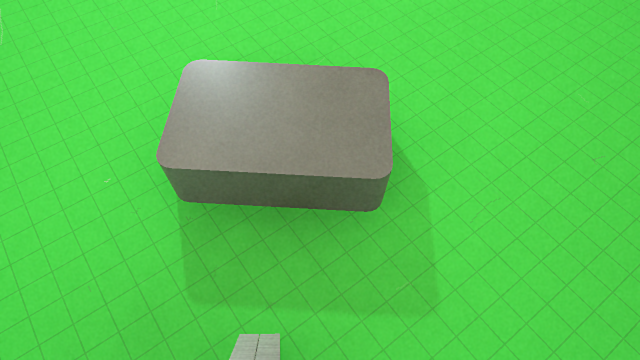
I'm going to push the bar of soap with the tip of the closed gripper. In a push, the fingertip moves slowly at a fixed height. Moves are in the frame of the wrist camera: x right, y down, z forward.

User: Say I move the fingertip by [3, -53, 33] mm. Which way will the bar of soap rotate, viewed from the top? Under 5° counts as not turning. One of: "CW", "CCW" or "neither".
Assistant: neither

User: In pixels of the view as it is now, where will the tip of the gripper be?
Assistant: [282, 175]

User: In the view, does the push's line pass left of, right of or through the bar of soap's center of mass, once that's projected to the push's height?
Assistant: Through it
